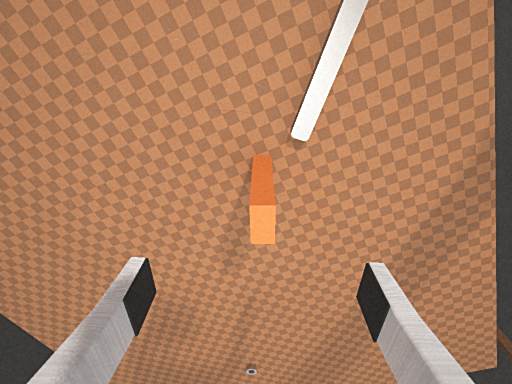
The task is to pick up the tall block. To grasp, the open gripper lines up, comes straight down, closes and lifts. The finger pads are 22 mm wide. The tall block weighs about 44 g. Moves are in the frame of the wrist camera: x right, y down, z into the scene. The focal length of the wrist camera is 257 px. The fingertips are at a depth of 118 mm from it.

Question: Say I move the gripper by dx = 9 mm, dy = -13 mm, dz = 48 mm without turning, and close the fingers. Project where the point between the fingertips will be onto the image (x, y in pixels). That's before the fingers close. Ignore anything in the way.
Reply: (269, 233)

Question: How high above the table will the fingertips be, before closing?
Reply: 99 mm

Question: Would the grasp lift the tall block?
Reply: No.

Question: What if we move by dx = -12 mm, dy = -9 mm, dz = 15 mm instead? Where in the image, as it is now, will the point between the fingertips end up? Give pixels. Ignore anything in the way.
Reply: (232, 250)

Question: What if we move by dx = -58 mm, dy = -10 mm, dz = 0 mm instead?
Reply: (130, 257)

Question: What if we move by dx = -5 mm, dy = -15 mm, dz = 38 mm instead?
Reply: (248, 232)

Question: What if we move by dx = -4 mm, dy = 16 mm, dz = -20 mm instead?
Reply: (246, 338)

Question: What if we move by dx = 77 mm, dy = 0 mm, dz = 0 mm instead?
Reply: (424, 277)

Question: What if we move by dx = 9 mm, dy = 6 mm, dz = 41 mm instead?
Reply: (271, 265)

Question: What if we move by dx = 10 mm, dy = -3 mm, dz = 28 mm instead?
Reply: (274, 256)

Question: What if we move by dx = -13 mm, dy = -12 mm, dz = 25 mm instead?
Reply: (233, 240)
